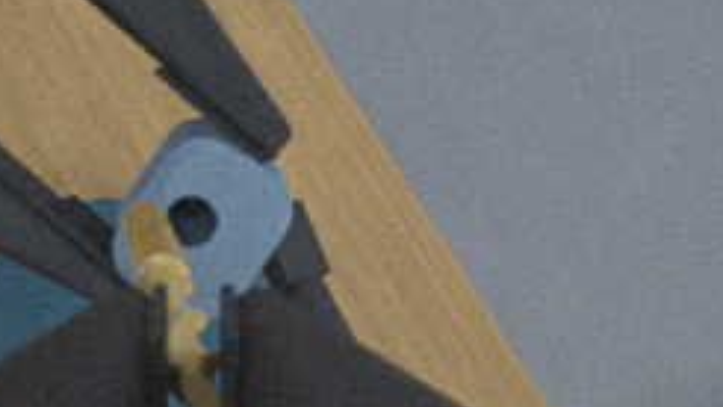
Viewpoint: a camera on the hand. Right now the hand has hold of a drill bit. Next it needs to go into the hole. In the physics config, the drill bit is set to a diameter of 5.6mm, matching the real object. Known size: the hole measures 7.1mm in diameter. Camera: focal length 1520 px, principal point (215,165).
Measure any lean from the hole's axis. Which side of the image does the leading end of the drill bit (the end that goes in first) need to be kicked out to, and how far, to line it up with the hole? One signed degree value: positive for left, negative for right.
-5°

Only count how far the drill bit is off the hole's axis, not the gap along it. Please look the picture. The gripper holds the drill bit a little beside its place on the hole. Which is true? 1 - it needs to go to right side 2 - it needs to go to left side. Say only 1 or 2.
1

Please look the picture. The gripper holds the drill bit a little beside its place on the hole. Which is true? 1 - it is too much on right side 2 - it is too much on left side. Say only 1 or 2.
2
